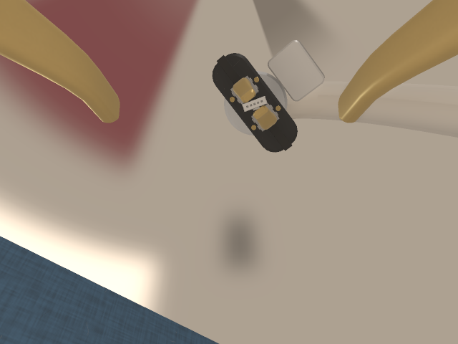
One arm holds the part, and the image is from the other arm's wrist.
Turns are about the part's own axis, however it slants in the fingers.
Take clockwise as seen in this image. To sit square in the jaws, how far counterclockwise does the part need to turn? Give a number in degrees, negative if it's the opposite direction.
18
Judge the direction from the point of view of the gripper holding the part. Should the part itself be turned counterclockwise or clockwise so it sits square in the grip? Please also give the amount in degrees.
clockwise, 18 degrees
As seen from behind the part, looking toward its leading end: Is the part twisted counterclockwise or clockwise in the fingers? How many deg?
counterclockwise, 18 degrees
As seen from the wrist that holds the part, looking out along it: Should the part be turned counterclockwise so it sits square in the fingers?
no
